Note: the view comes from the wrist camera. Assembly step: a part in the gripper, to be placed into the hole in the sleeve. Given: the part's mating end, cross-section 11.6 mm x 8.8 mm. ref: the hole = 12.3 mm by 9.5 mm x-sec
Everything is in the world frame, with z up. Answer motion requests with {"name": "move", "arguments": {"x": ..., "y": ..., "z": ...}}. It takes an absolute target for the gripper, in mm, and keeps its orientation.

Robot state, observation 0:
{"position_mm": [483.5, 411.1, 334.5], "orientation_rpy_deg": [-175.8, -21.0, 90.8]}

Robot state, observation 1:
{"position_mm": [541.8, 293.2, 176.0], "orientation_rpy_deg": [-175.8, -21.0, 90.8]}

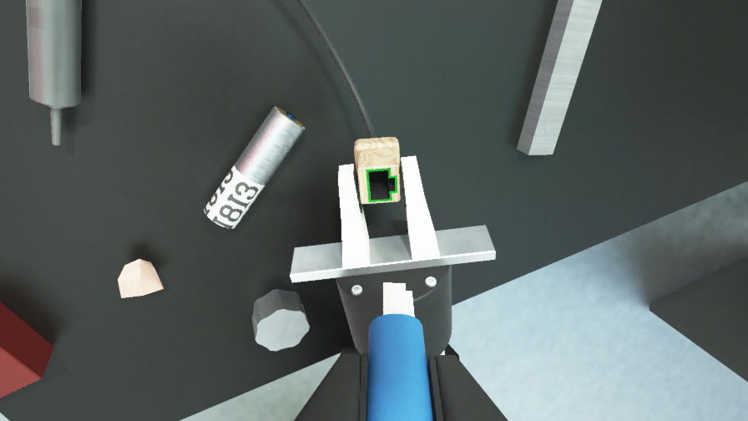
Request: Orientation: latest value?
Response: [-175.8, -21.0, 90.8]
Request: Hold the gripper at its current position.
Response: {"name": "move", "arguments": {"x": 541.8, "y": 293.2, "z": 176.0}}
